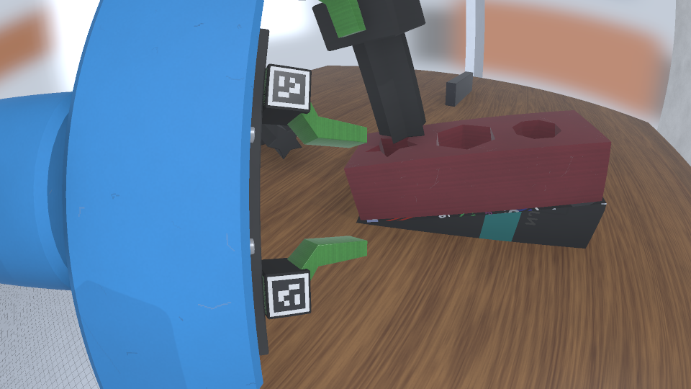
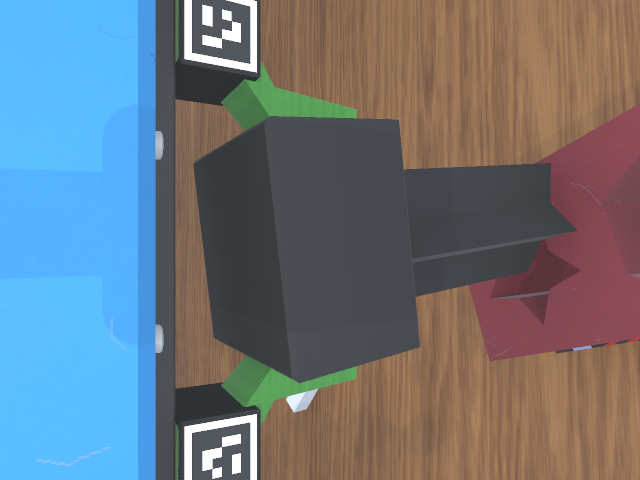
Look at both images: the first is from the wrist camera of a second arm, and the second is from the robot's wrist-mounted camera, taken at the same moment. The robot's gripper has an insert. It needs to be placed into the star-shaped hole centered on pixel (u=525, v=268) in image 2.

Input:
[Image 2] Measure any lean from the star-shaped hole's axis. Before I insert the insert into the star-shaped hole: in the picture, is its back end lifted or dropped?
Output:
Dropped

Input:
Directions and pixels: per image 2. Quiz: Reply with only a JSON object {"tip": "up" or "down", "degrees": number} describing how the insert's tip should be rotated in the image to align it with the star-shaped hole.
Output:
{"tip": "down", "degrees": 5}

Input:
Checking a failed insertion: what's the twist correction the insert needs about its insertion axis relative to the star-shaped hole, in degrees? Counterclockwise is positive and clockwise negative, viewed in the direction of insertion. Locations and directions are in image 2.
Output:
19°

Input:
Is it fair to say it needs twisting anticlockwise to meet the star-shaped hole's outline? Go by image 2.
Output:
Yes

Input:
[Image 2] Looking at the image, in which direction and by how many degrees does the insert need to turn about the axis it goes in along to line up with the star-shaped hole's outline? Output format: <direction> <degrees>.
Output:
counterclockwise 19

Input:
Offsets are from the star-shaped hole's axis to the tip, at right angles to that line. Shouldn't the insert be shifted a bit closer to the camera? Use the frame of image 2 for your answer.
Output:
No

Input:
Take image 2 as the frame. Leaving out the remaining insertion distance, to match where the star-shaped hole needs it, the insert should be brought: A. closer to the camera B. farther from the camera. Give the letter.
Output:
B

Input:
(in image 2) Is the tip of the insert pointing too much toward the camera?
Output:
No

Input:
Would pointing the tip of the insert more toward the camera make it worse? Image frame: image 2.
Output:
No

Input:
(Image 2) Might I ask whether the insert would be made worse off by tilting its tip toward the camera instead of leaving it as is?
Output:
No

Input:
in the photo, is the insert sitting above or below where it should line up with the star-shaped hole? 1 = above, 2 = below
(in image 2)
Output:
1
